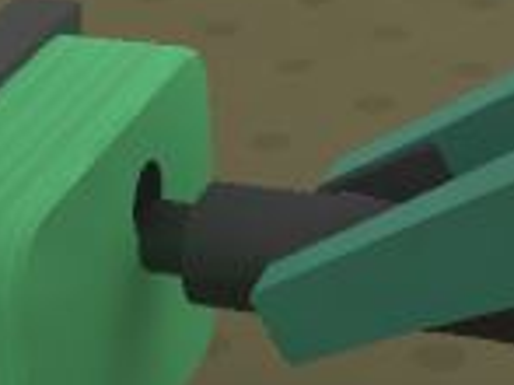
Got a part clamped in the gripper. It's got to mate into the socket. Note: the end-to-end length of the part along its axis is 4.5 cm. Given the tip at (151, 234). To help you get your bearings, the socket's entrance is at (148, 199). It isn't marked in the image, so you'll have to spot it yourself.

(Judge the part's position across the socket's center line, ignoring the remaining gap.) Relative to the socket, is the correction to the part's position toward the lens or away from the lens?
Toward the lens
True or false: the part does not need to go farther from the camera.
True
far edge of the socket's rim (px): (161, 201)
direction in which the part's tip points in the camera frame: [-0.95, -0.06, 0.32]
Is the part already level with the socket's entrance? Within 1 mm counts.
yes
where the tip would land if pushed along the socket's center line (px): (149, 234)
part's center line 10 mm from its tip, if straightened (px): (246, 247)
